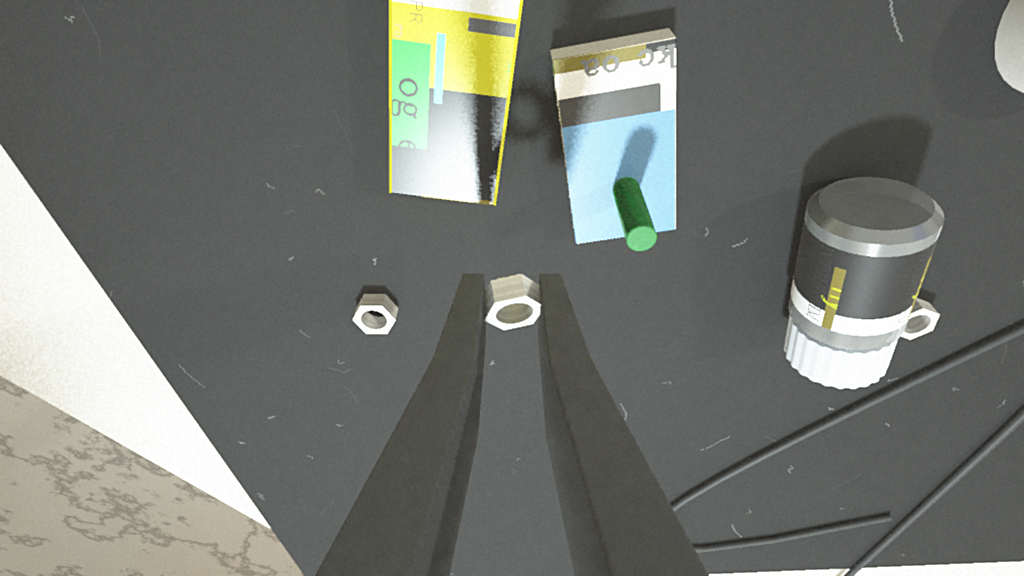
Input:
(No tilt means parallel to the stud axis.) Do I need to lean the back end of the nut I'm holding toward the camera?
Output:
Yes.
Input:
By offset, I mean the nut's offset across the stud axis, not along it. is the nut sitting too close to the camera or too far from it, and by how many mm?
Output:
too far from the camera, 1.4 mm
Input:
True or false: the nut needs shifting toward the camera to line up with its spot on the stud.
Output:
True
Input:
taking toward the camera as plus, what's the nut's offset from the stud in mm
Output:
-1.4 mm
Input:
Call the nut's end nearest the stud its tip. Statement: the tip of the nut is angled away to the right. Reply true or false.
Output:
false
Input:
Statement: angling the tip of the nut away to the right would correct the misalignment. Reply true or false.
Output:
true
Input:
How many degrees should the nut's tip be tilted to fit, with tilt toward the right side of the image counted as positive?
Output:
6°
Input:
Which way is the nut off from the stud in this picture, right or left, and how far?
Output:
Left, 25.5 mm
